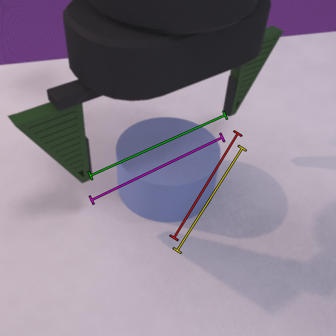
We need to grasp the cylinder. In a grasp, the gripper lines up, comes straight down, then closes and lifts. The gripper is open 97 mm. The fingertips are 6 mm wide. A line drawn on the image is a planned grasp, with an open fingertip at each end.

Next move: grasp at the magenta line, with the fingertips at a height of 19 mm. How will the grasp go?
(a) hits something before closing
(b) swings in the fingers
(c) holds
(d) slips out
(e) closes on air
c
